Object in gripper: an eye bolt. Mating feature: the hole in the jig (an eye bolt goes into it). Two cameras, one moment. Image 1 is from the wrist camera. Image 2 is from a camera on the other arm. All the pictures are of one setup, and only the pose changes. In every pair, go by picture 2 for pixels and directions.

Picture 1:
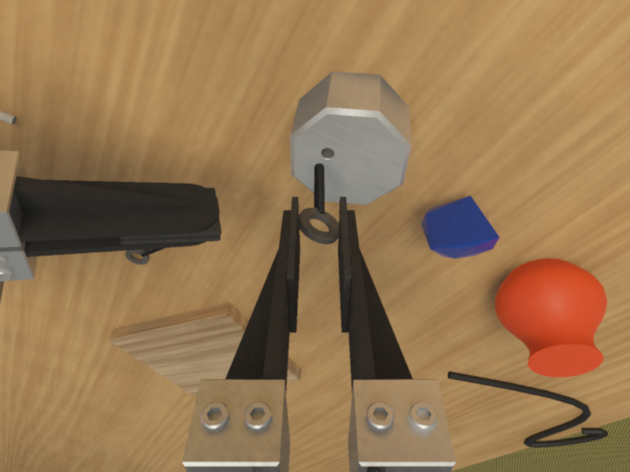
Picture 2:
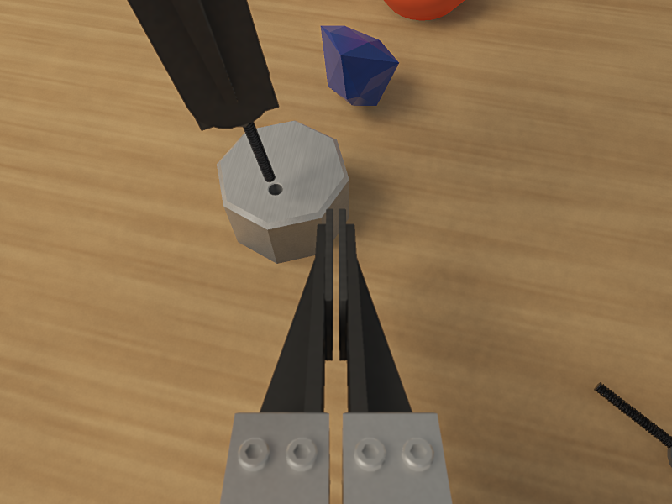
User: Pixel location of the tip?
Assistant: (270, 178)
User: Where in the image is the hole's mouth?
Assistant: (275, 188)
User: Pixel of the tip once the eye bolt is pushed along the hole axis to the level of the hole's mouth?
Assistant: (274, 194)

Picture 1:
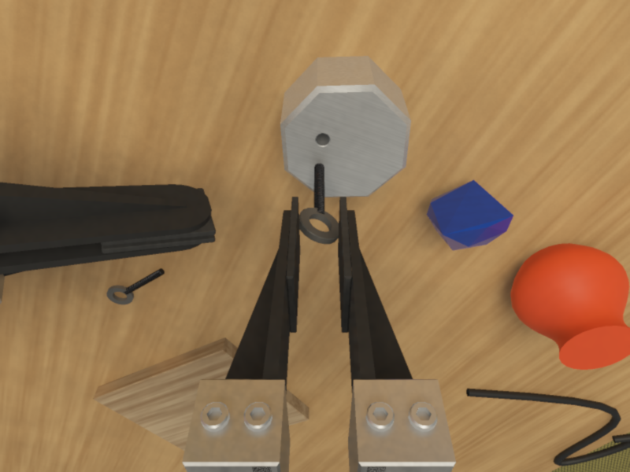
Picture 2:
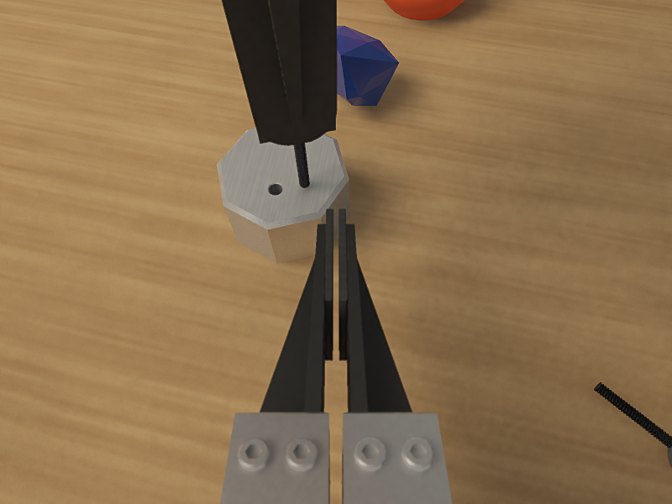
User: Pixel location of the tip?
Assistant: (304, 184)
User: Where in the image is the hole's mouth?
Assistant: (275, 188)
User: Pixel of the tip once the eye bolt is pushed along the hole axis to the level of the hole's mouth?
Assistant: (304, 186)

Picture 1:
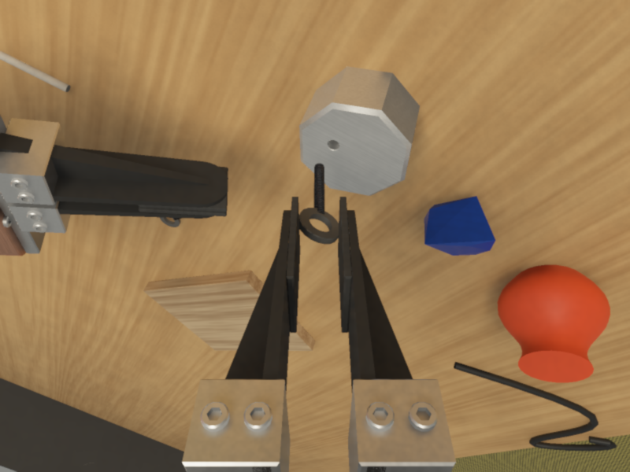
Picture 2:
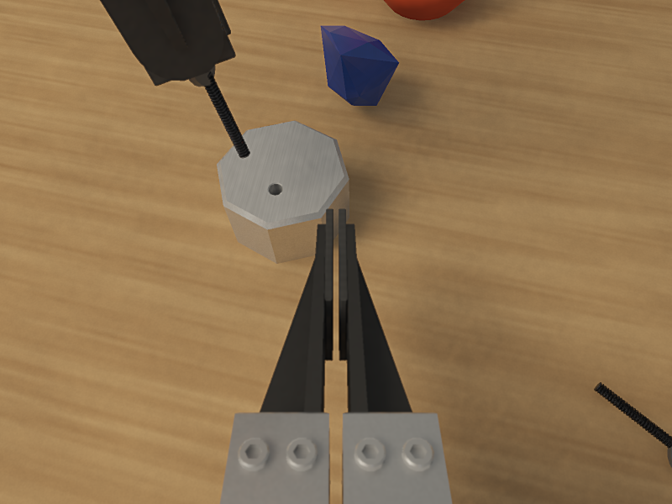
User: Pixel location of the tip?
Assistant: (244, 154)
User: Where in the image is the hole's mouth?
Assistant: (275, 188)
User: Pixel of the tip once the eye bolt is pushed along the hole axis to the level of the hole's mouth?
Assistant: (256, 193)

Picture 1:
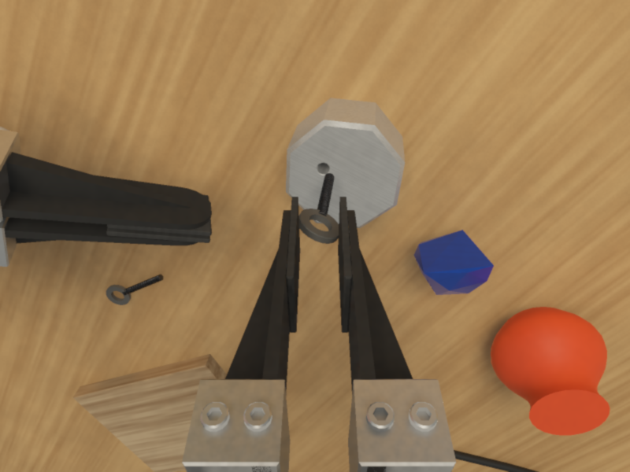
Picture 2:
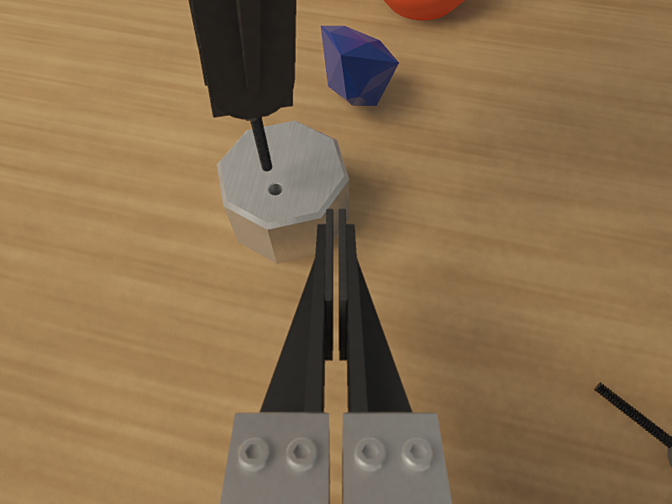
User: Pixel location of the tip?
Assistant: (267, 167)
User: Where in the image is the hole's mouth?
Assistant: (275, 188)
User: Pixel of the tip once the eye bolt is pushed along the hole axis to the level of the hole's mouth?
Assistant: (270, 182)

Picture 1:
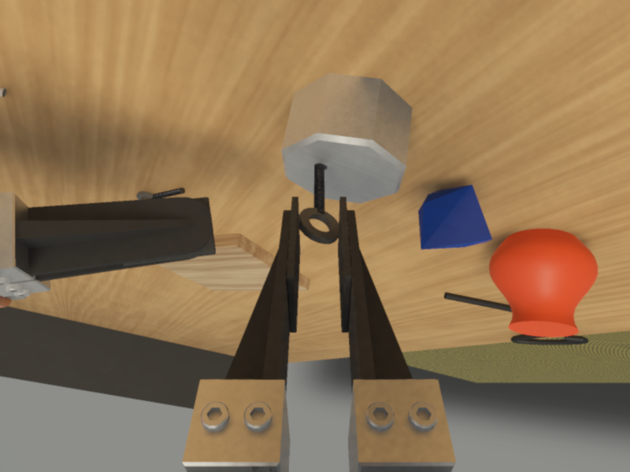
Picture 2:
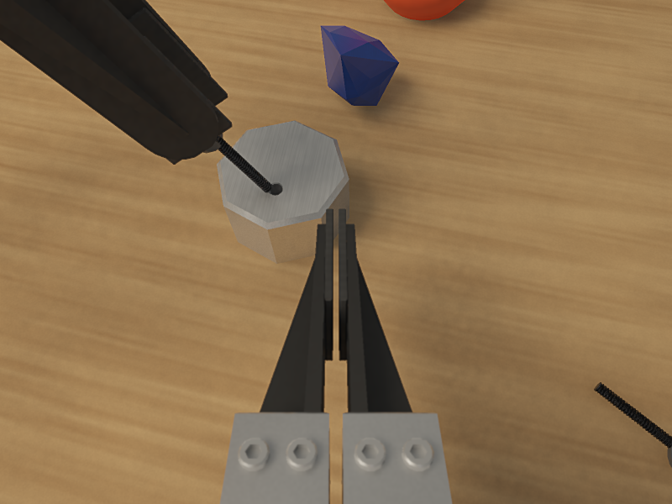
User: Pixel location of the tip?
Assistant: (268, 188)
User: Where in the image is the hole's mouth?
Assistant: (275, 188)
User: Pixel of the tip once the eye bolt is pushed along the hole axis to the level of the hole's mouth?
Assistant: (269, 190)

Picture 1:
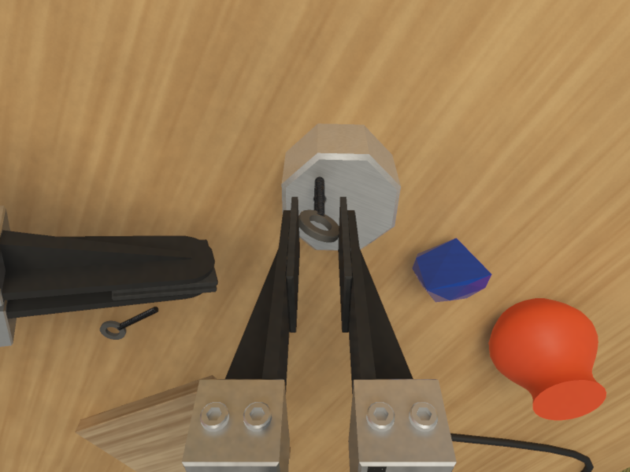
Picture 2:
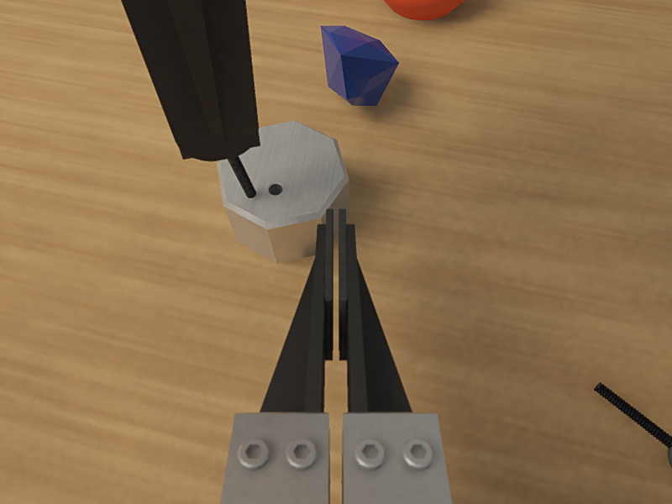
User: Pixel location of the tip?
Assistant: (251, 194)
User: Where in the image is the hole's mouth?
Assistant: (275, 188)
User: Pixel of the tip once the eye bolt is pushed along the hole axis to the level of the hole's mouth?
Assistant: (251, 194)
